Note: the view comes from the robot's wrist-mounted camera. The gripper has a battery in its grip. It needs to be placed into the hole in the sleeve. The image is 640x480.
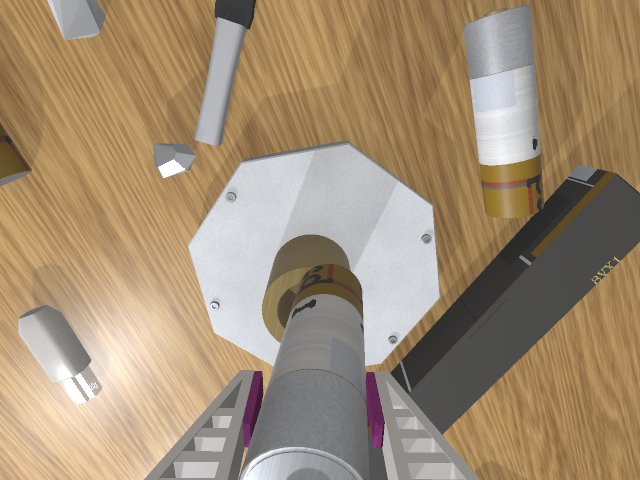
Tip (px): [330, 293]
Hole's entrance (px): [309, 311]
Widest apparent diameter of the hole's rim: 65 px
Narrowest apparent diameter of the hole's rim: 57 px
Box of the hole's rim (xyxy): [277, 282, 342, 339]
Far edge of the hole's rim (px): [310, 339]
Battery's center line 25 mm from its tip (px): [324, 336]
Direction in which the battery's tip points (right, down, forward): [0.09, -0.33, 0.94]
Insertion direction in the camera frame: [-0.01, -0.33, 0.94]
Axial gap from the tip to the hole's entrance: 1.0 mm
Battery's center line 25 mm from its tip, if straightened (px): [332, 336]
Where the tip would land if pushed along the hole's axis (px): [329, 291]
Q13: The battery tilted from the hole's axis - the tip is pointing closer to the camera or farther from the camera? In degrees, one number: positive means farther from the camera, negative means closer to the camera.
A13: 0
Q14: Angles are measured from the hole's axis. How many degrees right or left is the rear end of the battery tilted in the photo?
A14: 5° left.
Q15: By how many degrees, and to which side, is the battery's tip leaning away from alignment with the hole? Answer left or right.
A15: 5 degrees, right
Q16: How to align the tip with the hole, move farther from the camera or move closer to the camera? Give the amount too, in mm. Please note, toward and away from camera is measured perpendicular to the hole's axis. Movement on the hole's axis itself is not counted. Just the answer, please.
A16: 7.3 mm farther
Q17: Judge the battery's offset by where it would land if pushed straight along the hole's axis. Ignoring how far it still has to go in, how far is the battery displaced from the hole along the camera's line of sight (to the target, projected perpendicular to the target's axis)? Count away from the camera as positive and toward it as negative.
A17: -7.3 mm
